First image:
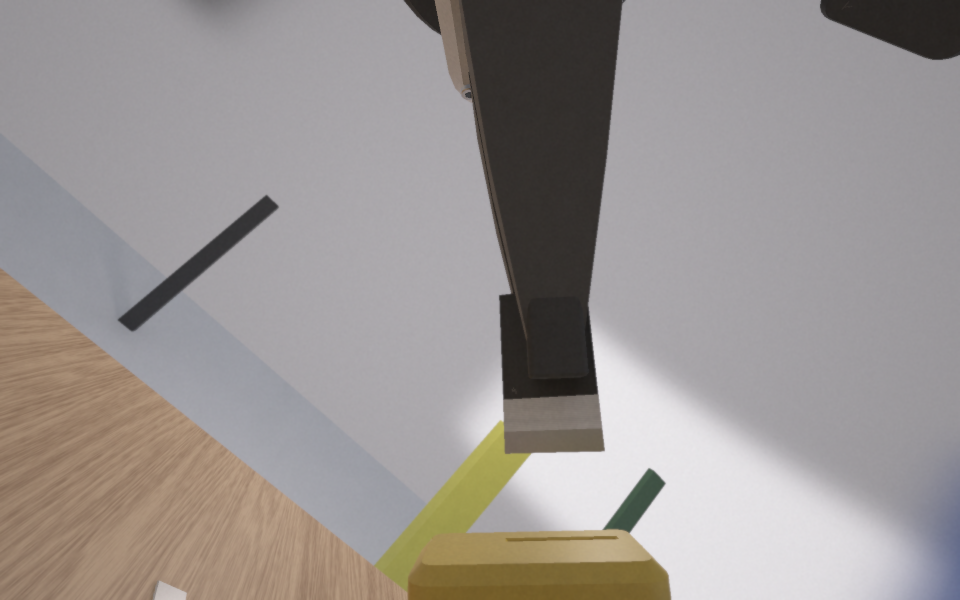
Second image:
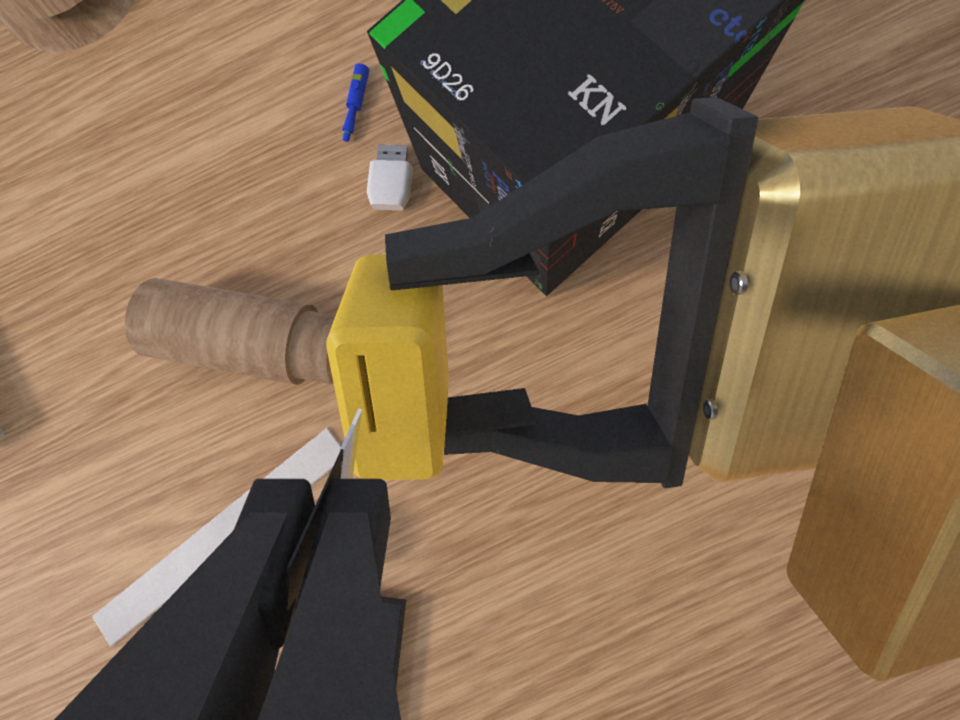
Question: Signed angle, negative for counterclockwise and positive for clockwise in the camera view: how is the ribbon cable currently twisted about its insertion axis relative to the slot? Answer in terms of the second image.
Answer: 14°
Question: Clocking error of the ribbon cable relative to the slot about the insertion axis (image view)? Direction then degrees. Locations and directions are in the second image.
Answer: CW 14 deg
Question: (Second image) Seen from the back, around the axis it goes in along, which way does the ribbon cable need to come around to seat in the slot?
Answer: Counterclockwise
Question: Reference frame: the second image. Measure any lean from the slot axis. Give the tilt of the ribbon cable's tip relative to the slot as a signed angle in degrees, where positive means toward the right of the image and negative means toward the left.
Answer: +7°
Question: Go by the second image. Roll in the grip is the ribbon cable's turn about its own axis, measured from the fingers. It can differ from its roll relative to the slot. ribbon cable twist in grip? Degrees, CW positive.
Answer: +12°
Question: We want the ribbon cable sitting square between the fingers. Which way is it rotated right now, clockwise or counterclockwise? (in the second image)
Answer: Right now it's rotated clockwise, by 12°.
